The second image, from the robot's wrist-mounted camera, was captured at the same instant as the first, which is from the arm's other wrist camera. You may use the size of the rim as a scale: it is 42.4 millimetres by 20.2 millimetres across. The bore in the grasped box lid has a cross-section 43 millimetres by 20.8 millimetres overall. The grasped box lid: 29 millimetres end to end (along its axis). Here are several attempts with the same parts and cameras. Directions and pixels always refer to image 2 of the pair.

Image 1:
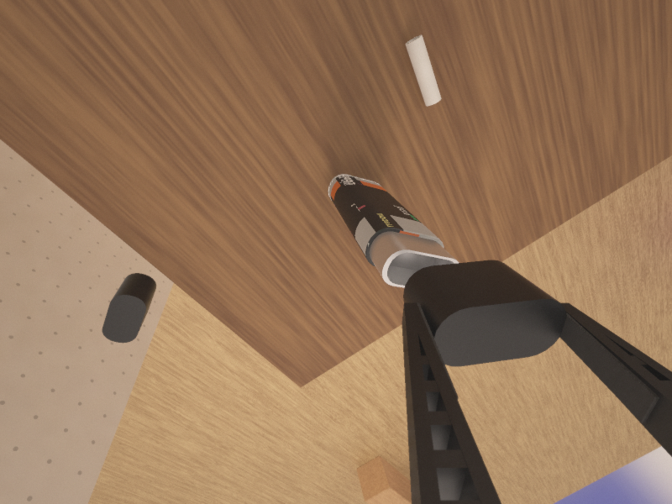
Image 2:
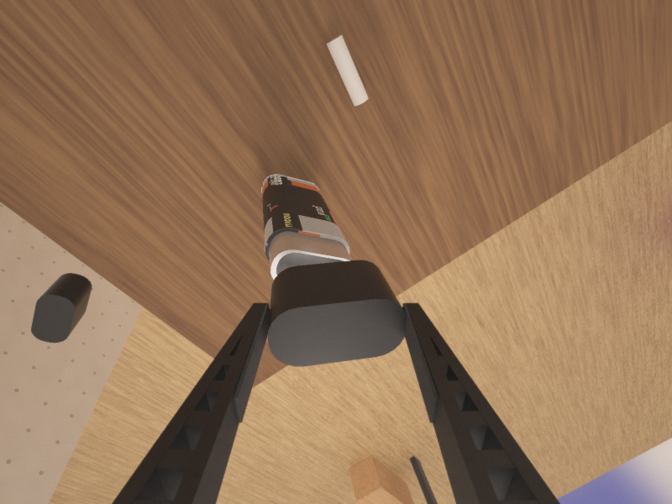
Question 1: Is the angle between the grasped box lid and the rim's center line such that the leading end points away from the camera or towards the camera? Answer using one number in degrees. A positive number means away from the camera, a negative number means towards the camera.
6

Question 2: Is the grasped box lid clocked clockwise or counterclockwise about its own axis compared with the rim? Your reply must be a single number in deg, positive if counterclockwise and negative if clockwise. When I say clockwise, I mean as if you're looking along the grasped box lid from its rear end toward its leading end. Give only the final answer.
19

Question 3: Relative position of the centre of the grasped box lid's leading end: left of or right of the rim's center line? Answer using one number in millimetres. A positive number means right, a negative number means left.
3.6
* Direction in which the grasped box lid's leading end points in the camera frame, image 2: [-0.14, -0.40, 0.91]
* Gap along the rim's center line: 25.9 mm

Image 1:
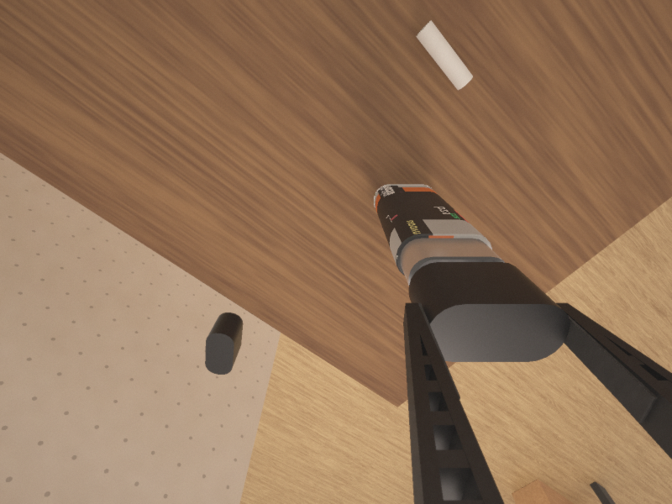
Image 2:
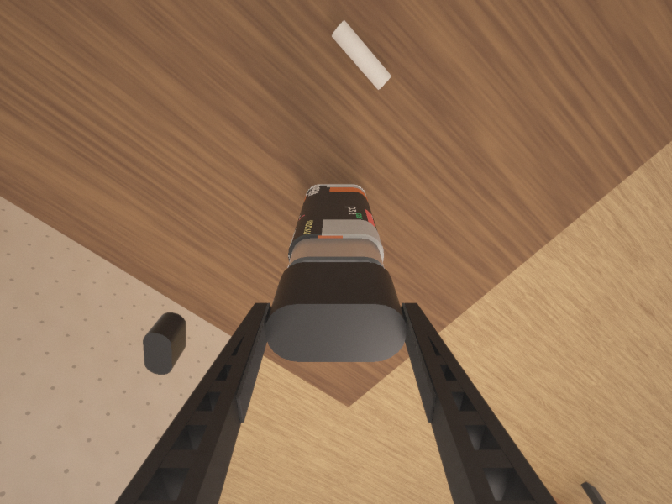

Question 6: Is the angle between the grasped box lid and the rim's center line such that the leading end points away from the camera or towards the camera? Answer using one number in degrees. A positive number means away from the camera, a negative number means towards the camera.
0

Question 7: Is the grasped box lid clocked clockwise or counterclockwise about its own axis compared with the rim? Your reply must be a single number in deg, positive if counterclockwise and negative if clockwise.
0

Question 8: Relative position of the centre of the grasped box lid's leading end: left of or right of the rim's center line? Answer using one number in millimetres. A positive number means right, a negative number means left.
0.0
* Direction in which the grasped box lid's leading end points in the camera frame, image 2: [0.00, -0.42, 0.91]
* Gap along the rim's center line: 7.7 mm

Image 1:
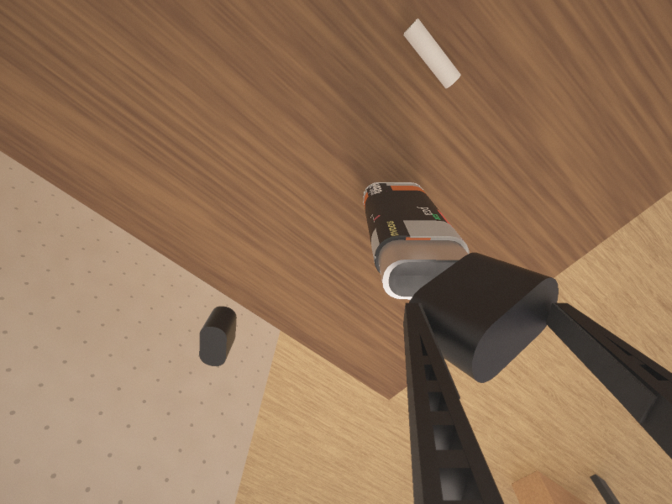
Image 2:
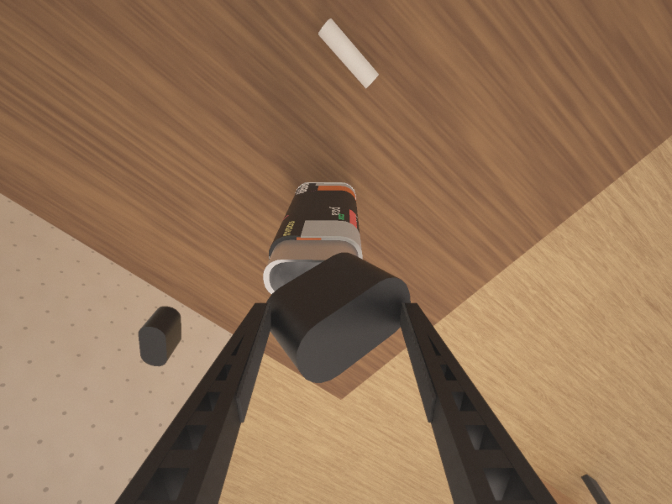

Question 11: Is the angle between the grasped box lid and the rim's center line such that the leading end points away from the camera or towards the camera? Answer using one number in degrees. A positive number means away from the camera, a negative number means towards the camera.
12

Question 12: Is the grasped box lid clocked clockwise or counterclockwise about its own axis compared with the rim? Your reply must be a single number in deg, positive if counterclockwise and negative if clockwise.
18

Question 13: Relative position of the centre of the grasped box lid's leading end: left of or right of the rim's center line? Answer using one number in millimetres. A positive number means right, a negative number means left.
2.8
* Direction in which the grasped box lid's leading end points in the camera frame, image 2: [-0.51, -0.29, 0.81]
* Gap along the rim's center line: 12.7 mm

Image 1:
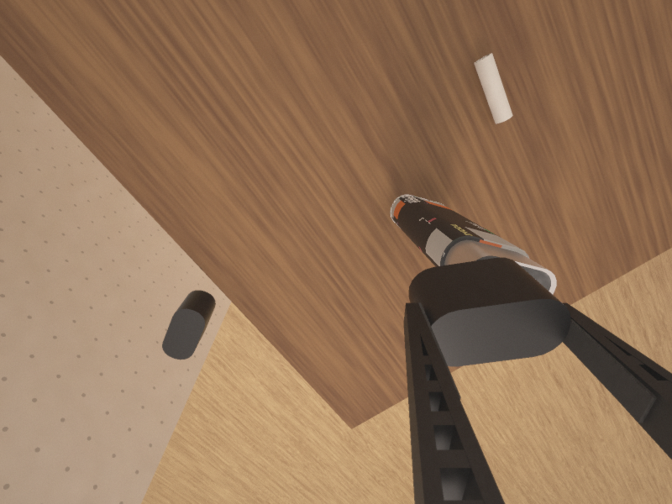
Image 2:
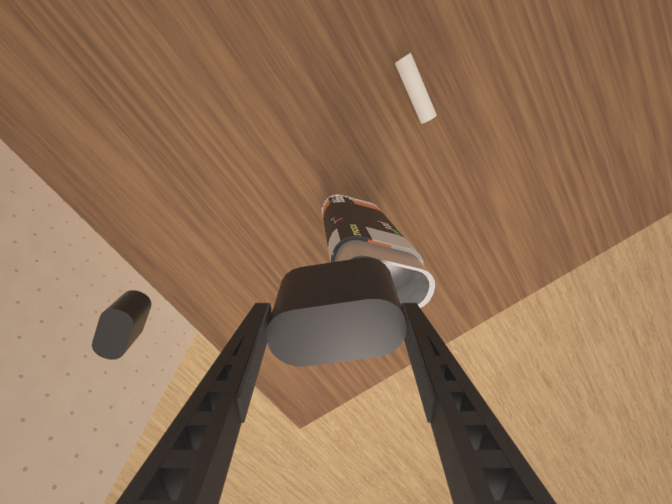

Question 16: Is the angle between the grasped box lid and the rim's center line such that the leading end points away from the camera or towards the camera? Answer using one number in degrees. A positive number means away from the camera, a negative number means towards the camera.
-2

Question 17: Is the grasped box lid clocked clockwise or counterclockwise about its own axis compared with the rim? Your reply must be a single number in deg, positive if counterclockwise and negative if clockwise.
26

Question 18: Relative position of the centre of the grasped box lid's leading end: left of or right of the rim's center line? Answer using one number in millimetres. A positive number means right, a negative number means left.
-20.6
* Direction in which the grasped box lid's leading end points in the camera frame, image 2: [0.00, -0.42, 0.91]
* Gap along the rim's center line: 4.3 mm

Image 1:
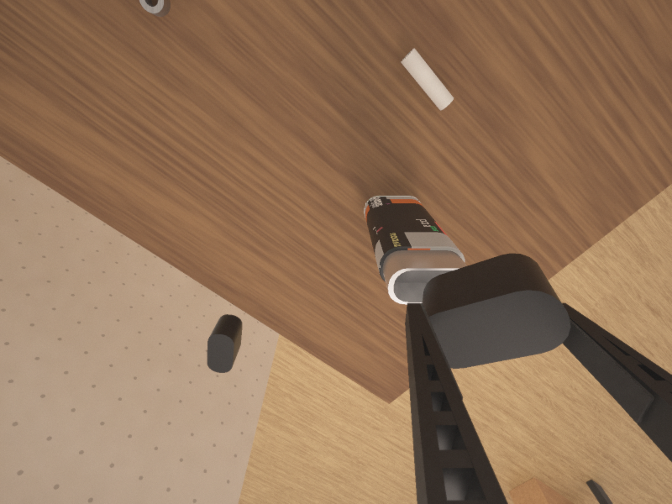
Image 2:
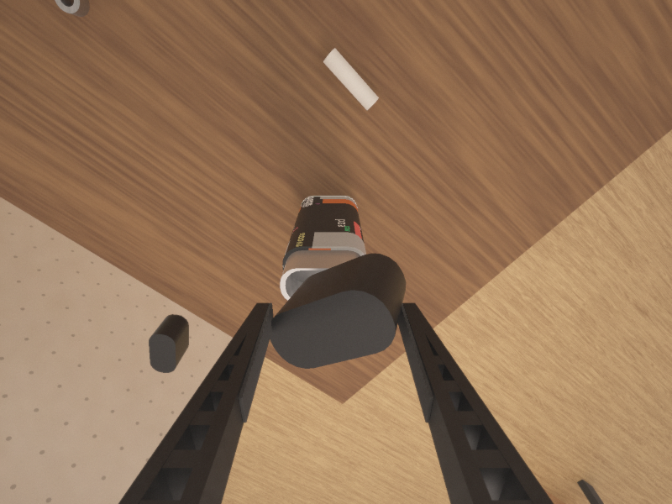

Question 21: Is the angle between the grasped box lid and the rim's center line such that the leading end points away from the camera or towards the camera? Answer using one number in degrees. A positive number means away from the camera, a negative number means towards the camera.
2

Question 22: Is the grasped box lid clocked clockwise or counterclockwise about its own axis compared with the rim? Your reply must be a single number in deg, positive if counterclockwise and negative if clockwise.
29

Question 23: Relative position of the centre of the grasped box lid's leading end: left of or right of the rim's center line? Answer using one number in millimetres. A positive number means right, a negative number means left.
11.7
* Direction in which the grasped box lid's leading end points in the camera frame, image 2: [0.30, -0.37, 0.88]
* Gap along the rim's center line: 22.8 mm

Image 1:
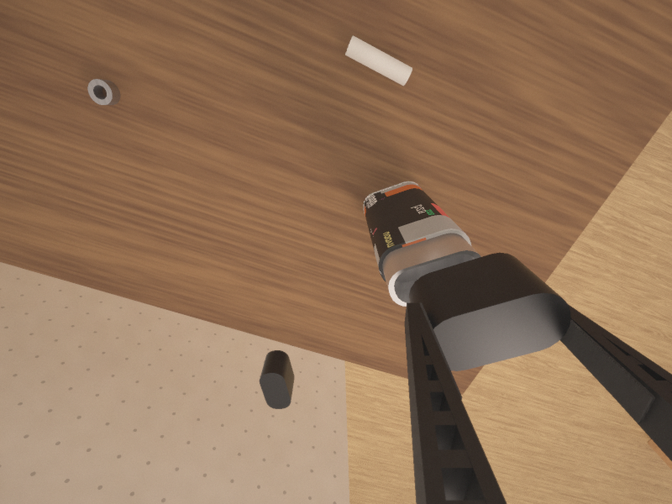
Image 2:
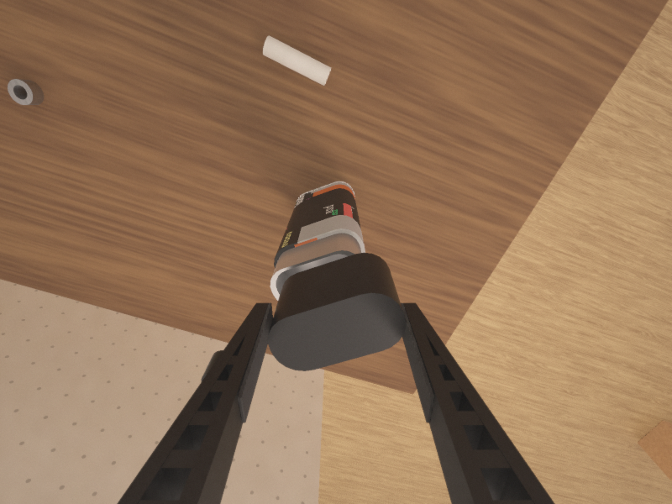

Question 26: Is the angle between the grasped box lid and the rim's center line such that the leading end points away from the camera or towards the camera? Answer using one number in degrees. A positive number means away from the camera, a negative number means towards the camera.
0

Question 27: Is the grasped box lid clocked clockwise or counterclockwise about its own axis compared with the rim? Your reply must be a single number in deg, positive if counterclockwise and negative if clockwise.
0

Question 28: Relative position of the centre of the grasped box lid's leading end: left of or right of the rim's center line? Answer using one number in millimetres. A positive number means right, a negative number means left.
8.1
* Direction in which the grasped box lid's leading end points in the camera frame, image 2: [0.00, -0.42, 0.91]
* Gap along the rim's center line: 10.5 mm
